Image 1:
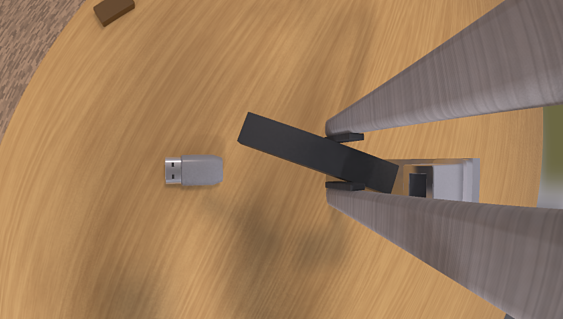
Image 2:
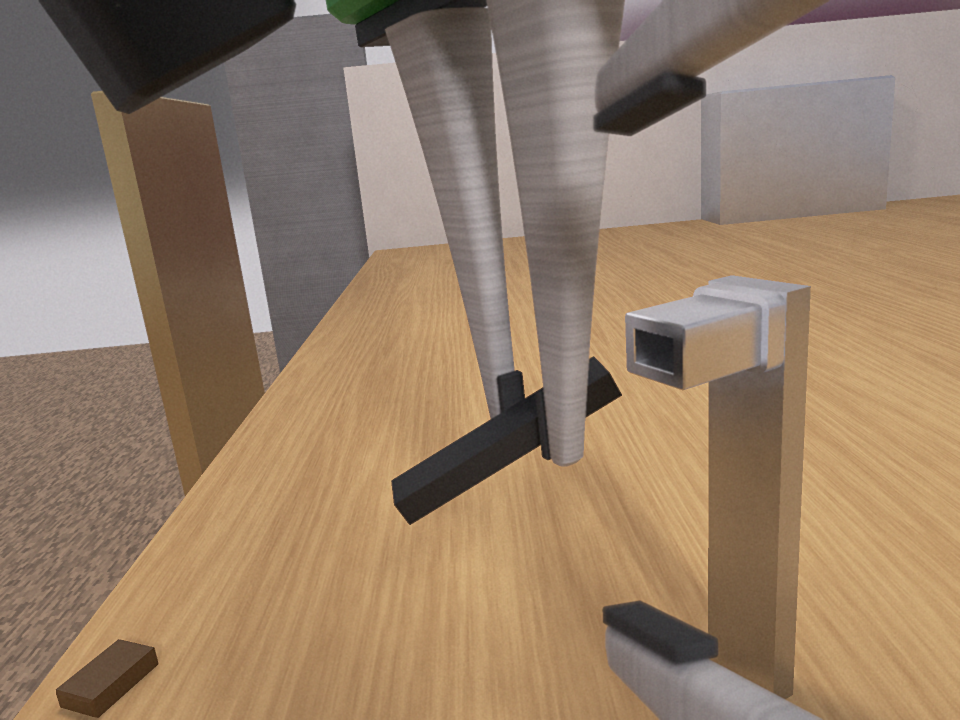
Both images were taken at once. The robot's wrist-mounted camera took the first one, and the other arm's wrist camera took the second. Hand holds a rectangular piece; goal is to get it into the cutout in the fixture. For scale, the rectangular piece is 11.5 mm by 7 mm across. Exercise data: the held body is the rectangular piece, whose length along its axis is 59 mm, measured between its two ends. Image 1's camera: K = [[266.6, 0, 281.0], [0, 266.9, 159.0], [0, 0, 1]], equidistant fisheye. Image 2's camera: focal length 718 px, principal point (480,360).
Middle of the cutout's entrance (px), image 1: (417,190)
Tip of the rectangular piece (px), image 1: (391,180)
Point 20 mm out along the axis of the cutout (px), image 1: (383,195)
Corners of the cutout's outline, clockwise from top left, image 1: (409,173), (426,174), (425,208), (408,205)
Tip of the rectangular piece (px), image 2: (607,375)
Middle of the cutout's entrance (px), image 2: (653,350)
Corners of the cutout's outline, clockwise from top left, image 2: (634,328), (672,338), (673,373), (635,361)
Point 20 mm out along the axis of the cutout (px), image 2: (587,369)
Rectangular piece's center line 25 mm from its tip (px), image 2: (519,429)
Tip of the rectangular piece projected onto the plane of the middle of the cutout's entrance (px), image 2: (641,365)
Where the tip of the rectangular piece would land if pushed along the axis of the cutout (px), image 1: (408,179)
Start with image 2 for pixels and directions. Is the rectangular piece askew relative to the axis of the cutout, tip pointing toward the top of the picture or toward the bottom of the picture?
Up
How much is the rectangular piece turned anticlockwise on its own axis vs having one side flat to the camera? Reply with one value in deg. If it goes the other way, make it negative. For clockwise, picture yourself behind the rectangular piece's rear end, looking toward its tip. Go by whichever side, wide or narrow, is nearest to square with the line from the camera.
-29
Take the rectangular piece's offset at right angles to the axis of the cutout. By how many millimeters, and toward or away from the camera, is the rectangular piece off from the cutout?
5.8 mm away from the camera.
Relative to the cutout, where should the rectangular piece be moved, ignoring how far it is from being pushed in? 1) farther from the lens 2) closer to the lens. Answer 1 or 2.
2
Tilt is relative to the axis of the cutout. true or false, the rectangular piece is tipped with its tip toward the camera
true
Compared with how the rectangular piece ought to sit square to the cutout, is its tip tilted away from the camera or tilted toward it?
Toward it
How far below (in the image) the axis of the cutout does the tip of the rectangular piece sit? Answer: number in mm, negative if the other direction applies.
+2.6
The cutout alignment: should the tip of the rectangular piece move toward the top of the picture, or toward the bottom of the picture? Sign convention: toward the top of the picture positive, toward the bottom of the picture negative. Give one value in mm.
+2.6
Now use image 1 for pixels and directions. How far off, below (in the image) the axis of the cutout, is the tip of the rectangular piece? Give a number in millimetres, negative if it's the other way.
-5.0
